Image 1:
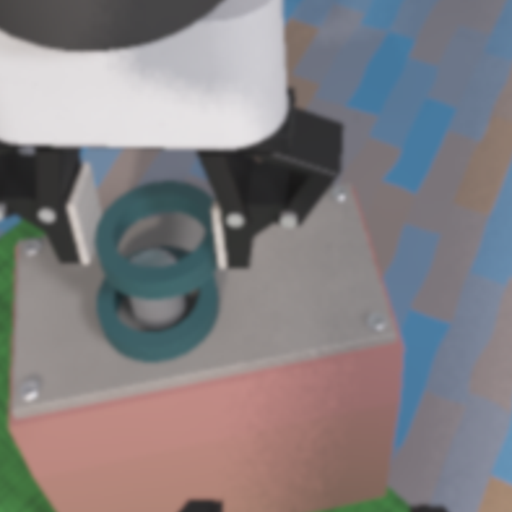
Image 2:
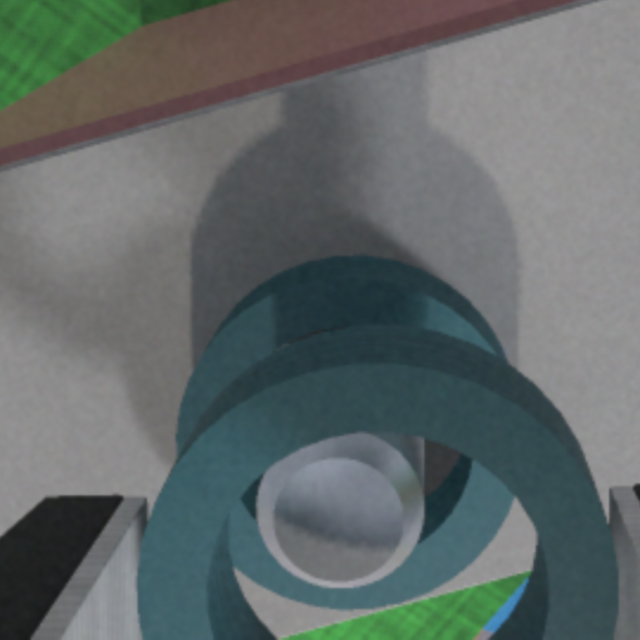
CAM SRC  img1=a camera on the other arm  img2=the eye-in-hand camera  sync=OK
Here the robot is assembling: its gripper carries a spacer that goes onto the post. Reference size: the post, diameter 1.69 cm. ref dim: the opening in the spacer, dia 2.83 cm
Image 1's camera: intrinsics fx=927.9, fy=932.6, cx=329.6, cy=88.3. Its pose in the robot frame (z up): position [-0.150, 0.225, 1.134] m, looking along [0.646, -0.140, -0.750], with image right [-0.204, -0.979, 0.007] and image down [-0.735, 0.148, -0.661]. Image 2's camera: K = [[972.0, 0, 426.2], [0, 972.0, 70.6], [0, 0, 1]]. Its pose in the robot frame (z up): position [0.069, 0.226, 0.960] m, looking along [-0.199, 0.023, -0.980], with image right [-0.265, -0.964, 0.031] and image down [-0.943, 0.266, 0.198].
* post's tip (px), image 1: (150, 267)
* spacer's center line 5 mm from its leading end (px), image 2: (380, 566)
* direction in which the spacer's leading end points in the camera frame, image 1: [0.01, 0.73, 0.68]
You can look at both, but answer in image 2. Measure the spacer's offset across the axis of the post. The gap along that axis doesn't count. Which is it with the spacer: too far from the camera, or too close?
Too close to the camera, 3.3 mm.
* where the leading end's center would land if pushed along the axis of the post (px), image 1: (166, 260)
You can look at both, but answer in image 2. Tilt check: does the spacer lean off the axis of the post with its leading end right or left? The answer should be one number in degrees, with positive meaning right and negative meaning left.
0
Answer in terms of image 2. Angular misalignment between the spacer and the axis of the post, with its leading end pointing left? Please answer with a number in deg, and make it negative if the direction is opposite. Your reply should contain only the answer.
0
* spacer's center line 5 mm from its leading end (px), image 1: (161, 237)
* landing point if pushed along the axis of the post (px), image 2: (385, 493)
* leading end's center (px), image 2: (382, 533)
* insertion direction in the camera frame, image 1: [0.01, 0.73, 0.68]
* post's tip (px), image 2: (338, 520)
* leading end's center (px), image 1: (163, 247)
